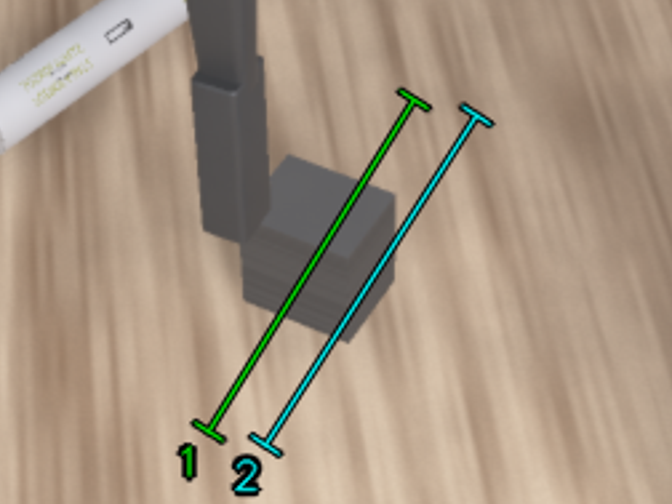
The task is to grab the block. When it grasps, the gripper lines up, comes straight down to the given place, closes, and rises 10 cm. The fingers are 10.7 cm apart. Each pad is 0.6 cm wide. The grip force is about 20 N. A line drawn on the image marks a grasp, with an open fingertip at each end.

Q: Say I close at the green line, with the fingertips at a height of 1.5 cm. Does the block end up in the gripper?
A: Yes
